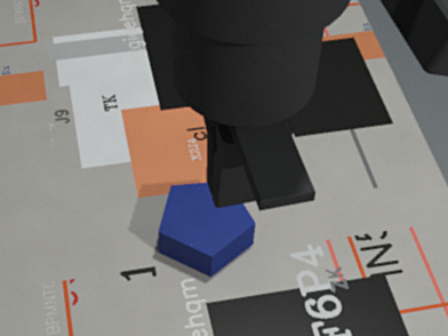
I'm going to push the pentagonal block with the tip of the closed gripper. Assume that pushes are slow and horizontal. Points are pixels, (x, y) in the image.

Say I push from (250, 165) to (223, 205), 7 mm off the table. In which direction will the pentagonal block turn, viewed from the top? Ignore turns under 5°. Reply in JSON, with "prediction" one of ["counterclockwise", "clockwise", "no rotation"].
{"prediction": "no rotation"}
